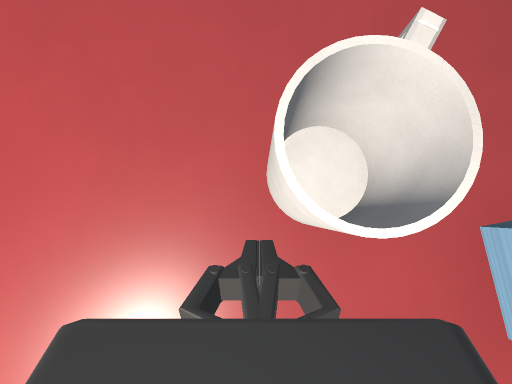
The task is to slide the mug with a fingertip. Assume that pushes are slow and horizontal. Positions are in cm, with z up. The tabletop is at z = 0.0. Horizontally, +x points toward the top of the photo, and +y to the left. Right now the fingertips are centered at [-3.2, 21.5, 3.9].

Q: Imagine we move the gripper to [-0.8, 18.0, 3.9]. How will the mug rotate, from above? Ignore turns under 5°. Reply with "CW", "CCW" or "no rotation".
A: CCW

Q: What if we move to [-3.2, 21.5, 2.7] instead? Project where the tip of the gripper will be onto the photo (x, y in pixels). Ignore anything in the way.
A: [259, 248]

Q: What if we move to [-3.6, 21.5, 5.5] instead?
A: [259, 263]

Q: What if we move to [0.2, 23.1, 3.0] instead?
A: [233, 192]

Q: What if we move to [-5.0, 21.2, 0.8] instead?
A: [263, 271]
